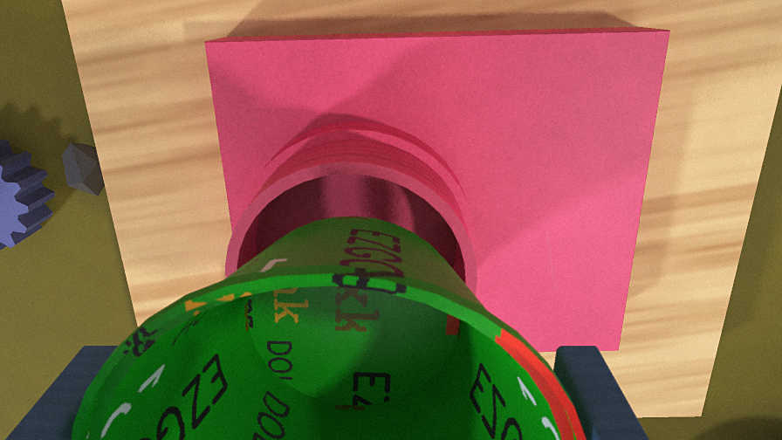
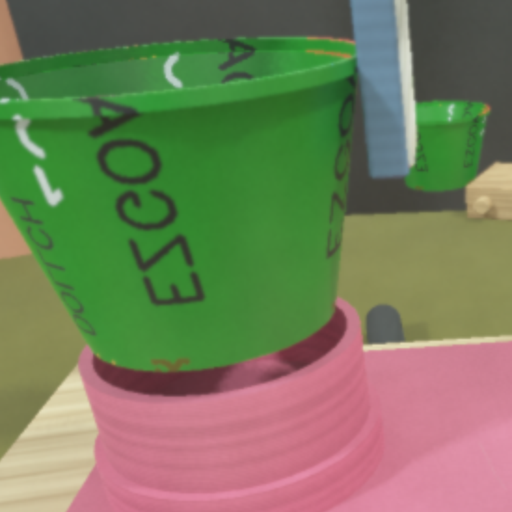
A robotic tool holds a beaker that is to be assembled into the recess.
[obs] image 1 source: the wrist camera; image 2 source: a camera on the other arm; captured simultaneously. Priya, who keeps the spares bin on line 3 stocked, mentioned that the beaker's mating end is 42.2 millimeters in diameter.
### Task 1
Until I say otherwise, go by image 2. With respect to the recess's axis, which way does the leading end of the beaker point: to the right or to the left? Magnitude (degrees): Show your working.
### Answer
Leading end at [215, 315]
30 mm back along its center line: [176, 138]
If it were straight, that would be at [176, 138]
The difference has a component of 0.0 px to the right
At about 6.65 px/mm, that's 0.0 / 6.65 = 0.0 mm
Its tail end leans asin(0.0 / 30) = 0° that way
Final answer: 0°

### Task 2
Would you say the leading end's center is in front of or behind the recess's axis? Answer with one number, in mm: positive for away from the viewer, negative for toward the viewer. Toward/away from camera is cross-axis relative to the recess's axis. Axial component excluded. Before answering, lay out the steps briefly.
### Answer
Image 2: leading end at [215, 315], recess at [223, 335]
Image 1: leading end at [353, 318], recess at [351, 283]
Let g be the gap along the axis, d the offset away from image 2's camera, and s the offset to the right in image 2
s ≈ -0.6 mm
In image 2 it looks 3.7 mm out along the axis: 0.92 g + 0.39 d = 3.7
In image 1 it looks 6.5 mm out along the axis: 0.49 g - 0.78 d - 0.39 s = 6.5
Solving: g = 5.9 mm, d = -4.3 mm
Final answer: -4.3
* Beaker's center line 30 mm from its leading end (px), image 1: [339, 434]
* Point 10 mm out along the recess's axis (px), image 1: [347, 310]
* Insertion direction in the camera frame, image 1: [0.00, -0.38, 0.93]
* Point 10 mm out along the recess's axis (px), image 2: [212, 284]
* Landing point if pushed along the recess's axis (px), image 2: [222, 345]
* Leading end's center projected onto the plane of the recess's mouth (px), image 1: [355, 302]
